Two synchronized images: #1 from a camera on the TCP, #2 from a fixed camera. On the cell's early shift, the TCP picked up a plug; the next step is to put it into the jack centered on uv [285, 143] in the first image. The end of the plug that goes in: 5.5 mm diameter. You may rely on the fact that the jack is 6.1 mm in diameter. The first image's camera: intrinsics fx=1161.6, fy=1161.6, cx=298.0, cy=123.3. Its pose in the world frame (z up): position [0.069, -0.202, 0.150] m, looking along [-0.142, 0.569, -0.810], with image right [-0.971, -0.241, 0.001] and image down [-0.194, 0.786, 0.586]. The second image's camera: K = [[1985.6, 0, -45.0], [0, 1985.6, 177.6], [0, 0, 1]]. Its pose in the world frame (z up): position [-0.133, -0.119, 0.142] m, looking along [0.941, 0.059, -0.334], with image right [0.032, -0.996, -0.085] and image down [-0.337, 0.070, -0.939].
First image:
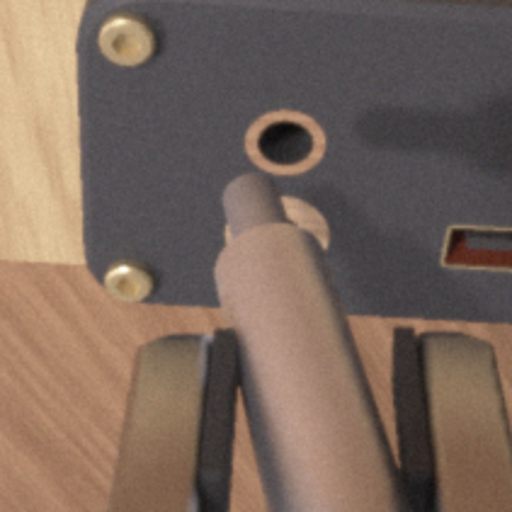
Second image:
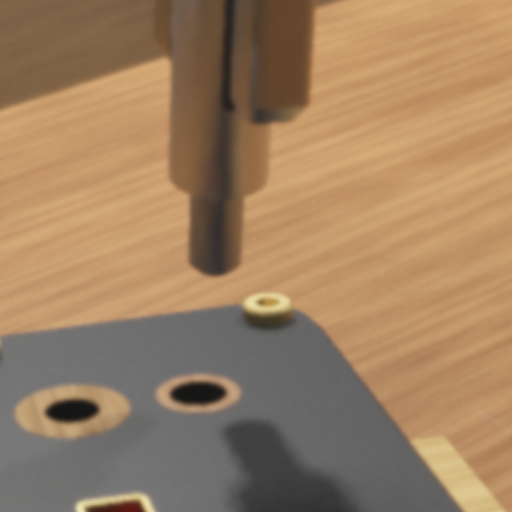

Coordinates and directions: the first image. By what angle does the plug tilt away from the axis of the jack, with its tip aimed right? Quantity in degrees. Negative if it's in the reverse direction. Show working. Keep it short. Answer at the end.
Tip at (249, 191)
30 mm back along its center line: (317, 433)
If it were straight, that would be at (236, 443)
The difference has a component of 80.4 px right
At about 13.24 px/mm, that's 80.4 / 13.24 = 6.1 mm
Its back end leans asin(6.1 / 30) = 12° that way, so its tip points left
So: -12

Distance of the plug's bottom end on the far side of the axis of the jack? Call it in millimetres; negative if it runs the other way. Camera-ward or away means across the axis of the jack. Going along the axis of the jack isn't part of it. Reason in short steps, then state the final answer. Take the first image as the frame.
The first image: tip at (249, 191), jack at (285, 143)
The second image: tip at (214, 266), jack at (198, 393)
Let g be the gap along the axis, d the offset away from the first image's camera, and s the offset to the right in the first image
s ≈ -3.5 mm
In the first image it looks 4.6 mm out along the axis: 0.6 g + 0.8 d + 0.02 s = 4.6
In the second image it looks 12.9 mm out along the axis: 0.9 g - 0.11 d - 0.42 s = 12.9
Solving: g = 12.3 mm, d = -3.4 mm
So: -3.4

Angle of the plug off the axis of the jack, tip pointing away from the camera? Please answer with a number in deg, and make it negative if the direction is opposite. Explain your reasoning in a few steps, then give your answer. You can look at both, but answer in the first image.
If it were straight, the plug would be seen about 39° from end-on
It's seen about 39° from end-on
Its back end leans 39 - 39 = 0°
So: 0
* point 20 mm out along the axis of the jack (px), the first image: (283, 272)
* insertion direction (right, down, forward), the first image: [0.00, -0.59, 0.81]
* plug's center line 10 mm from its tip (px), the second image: (217, 183)
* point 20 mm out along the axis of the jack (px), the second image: (189, 212)
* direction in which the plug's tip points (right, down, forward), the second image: [0.03, 0.86, 0.51]
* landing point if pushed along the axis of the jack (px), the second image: (219, 375)
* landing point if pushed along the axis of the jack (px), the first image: (253, 116)
